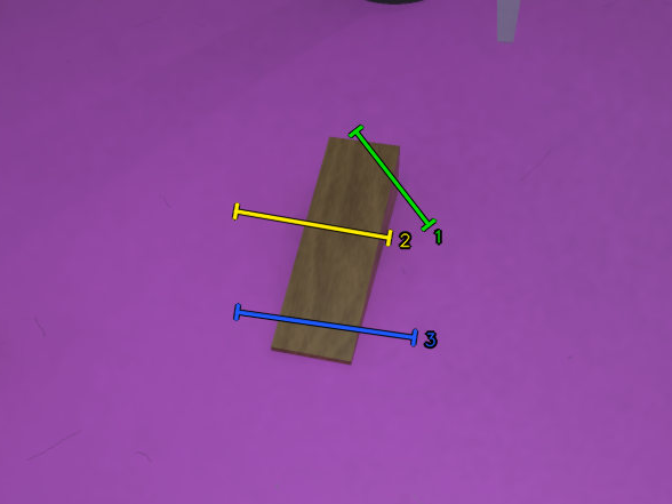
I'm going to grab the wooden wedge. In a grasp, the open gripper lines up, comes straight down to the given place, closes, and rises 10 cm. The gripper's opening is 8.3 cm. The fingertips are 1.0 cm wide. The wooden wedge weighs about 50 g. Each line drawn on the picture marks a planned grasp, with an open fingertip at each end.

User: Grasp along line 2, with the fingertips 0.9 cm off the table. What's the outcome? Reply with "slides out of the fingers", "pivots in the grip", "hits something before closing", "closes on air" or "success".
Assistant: success
